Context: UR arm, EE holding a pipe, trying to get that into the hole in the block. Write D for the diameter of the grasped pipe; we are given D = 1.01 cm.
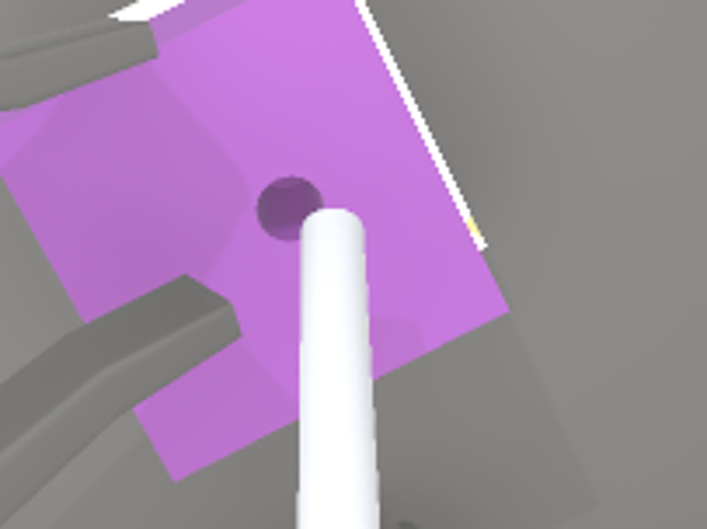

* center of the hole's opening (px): (290, 209)
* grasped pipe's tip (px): (332, 231)
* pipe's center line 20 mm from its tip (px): (334, 334)
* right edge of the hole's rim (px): (323, 202)
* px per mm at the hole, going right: 5.7
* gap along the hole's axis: 14.0 mm
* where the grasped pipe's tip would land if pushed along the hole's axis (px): (324, 196)
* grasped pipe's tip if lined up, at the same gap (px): (295, 244)
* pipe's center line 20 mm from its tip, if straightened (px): (346, 291)
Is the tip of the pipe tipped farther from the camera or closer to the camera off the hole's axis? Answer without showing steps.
closer
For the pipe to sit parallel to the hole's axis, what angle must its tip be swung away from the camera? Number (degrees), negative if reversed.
20
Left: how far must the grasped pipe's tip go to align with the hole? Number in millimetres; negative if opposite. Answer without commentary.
6.3
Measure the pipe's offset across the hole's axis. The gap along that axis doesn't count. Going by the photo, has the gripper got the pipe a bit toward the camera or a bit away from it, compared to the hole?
A bit toward the camera, 1.1 mm.
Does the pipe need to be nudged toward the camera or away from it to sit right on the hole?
Away from it
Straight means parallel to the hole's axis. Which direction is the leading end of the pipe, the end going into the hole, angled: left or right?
right
